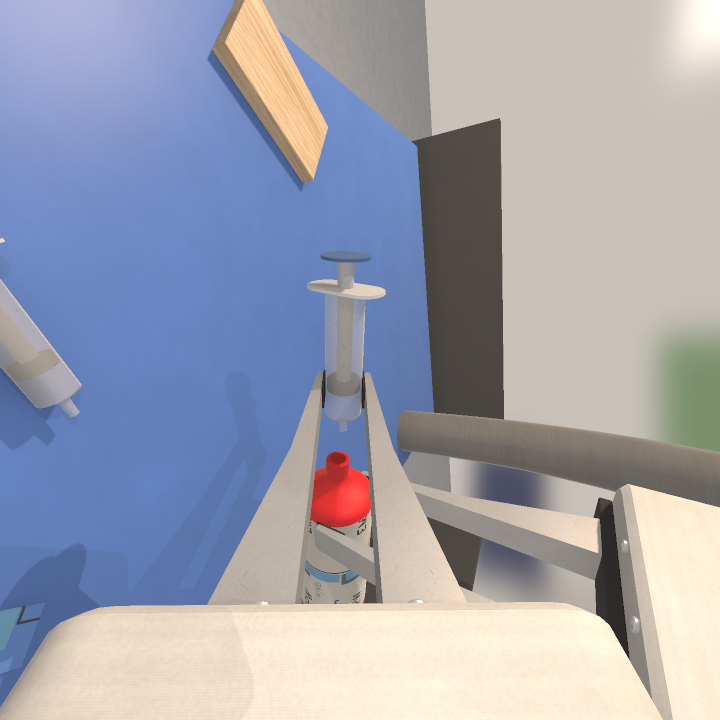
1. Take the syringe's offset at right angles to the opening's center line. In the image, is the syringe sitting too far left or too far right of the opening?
Right
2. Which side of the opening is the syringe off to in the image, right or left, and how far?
Right, 2.0 mm
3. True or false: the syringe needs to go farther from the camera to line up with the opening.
False
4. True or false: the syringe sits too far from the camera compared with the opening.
True
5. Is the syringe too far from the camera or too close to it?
Too far from the camera, by 24.2 mm.
